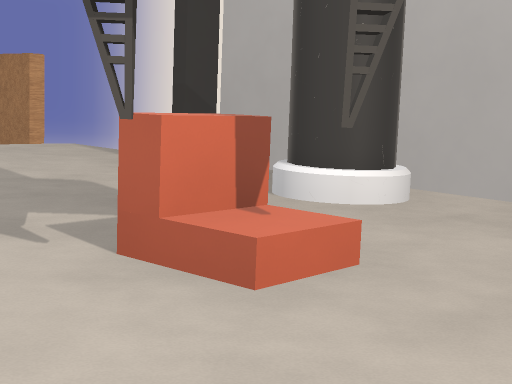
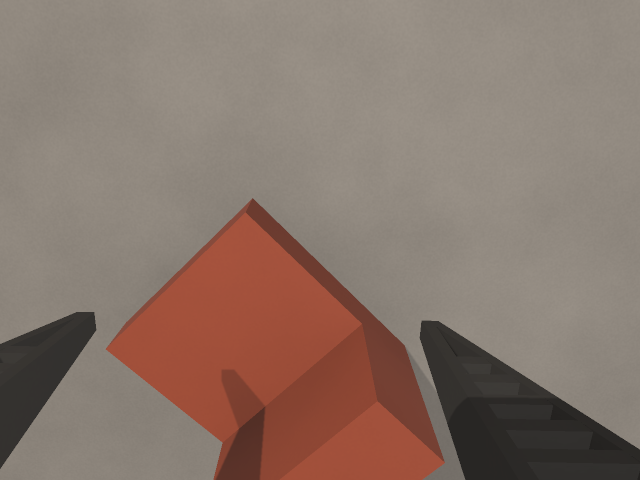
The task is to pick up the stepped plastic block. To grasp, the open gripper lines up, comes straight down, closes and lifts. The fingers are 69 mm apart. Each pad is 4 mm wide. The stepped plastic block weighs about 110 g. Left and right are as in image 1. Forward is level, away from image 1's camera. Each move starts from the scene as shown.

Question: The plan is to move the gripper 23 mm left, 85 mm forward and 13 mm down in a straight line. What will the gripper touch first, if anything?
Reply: The stepped plastic block

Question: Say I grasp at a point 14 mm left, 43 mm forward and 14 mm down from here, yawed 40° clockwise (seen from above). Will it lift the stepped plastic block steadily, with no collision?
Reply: Yes.

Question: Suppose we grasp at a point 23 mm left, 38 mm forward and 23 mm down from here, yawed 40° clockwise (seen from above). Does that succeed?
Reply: Yes.

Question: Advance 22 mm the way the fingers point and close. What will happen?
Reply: The fingers miss it, and close on air.

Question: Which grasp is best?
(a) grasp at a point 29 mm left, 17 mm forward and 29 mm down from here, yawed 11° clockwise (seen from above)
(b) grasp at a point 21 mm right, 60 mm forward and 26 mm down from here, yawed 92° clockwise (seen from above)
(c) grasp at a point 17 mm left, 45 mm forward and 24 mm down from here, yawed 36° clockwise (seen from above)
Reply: (c)
